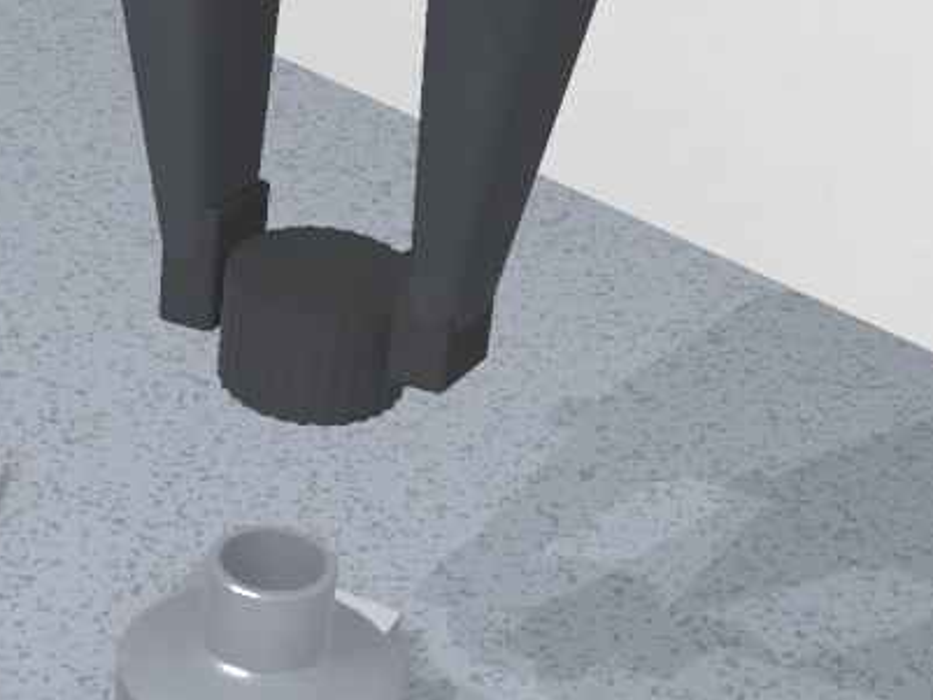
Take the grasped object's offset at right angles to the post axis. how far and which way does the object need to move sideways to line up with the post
2.6 mm left

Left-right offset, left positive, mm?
-2.6 mm
